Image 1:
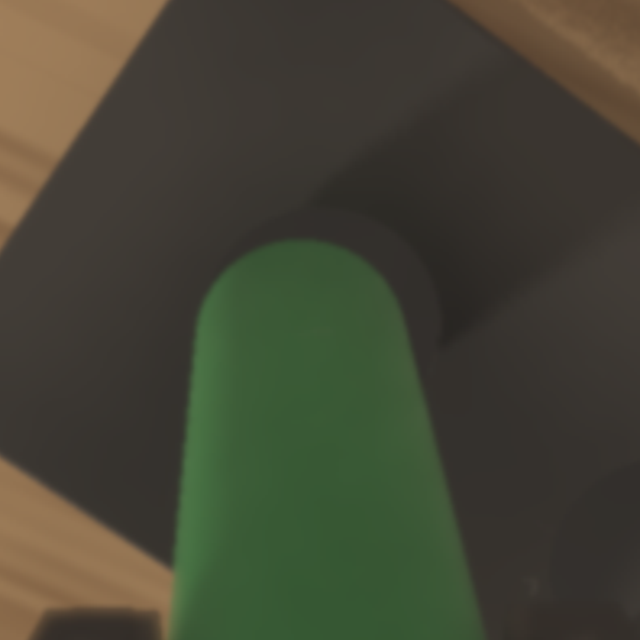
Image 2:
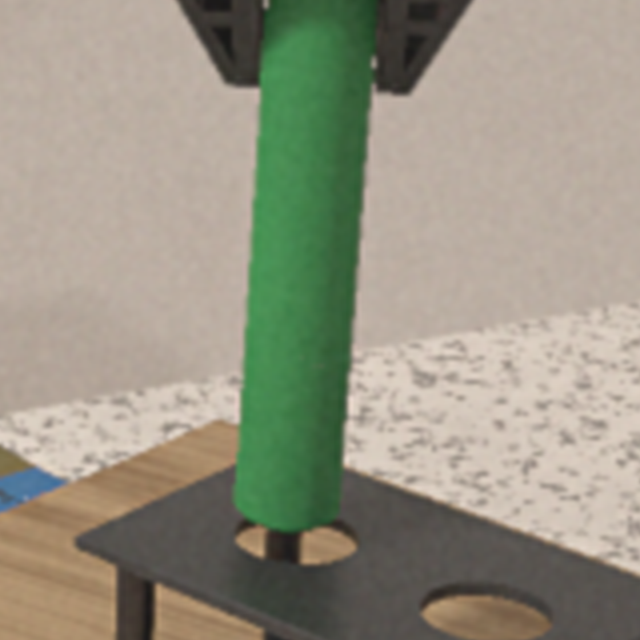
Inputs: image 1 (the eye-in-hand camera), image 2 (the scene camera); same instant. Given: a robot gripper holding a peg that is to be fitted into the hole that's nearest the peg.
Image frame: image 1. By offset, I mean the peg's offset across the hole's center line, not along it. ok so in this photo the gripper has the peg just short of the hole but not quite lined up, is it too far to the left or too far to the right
too far to the left
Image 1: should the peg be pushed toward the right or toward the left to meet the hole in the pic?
toward the right
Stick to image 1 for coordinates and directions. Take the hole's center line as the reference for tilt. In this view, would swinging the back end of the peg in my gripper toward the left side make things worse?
No
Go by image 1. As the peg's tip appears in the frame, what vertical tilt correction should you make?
Tip tilted down
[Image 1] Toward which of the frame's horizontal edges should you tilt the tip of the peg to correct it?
Toward the bottom edge
